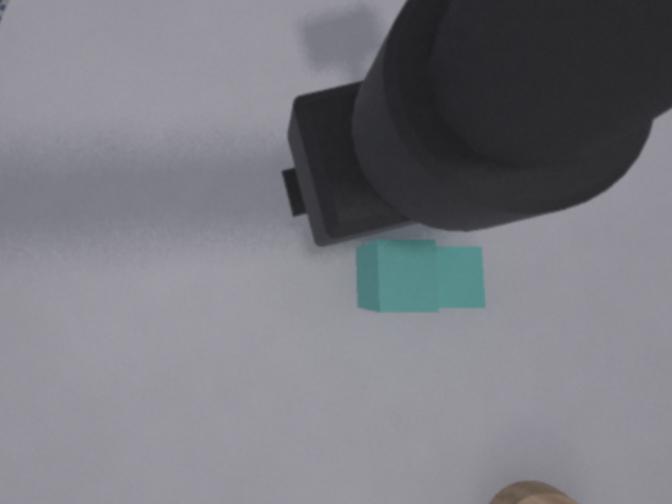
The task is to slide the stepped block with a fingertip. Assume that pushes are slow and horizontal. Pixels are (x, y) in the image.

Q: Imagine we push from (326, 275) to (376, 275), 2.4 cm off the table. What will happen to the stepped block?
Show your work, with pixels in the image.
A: In the image, it goes mostly right.
The center of mass is at (404, 276).
The push's line passes through the center of mass.
Pushing right, through the center of mass, slides it with almost no turn.
Answer: It slides along with almost no turn.
